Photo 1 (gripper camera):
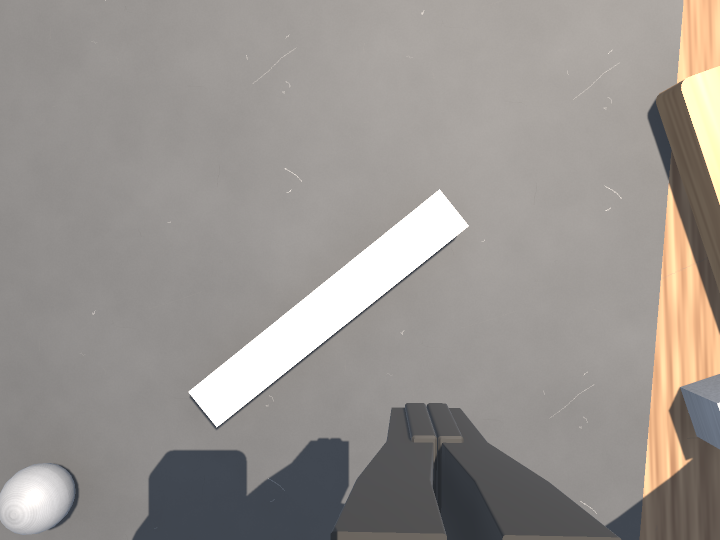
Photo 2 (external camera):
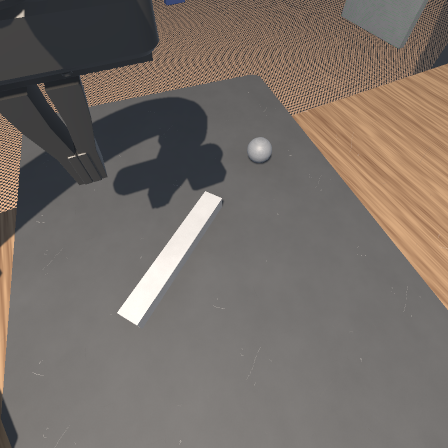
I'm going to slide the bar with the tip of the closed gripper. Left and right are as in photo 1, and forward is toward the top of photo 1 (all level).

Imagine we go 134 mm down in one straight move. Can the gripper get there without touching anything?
No
